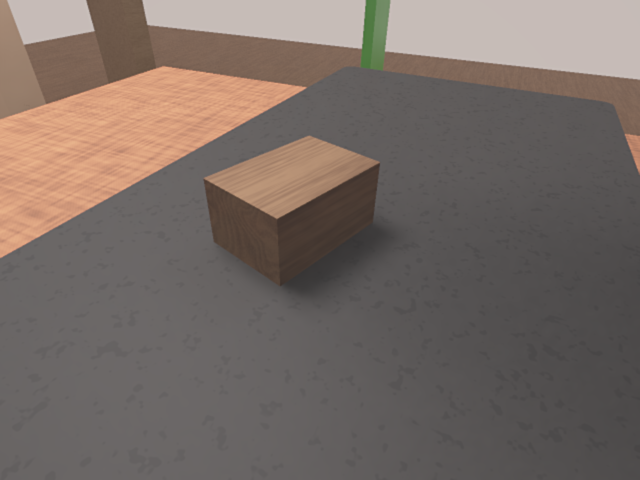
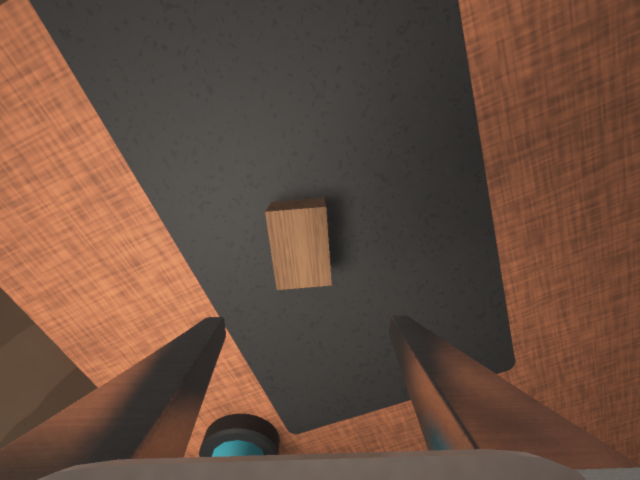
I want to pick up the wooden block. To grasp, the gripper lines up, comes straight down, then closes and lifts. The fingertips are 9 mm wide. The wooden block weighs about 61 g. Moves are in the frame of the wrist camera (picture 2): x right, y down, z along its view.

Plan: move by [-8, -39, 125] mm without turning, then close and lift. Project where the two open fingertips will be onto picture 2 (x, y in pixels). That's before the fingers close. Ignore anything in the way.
[267, 231] and [342, 231]

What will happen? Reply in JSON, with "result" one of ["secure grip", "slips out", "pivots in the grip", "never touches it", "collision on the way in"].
{"result": "secure grip"}

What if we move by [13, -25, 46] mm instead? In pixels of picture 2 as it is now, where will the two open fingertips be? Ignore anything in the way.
[277, 254] and [391, 254]

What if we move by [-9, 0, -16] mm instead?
[177, 342] and [372, 340]

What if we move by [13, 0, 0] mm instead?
[259, 326] and [422, 324]

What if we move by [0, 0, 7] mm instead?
[231, 321] and [385, 320]

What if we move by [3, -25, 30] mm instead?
[252, 254] and [380, 254]

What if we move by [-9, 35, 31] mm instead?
[228, 378] and [355, 376]

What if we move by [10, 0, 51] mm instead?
[273, 298] and [384, 297]
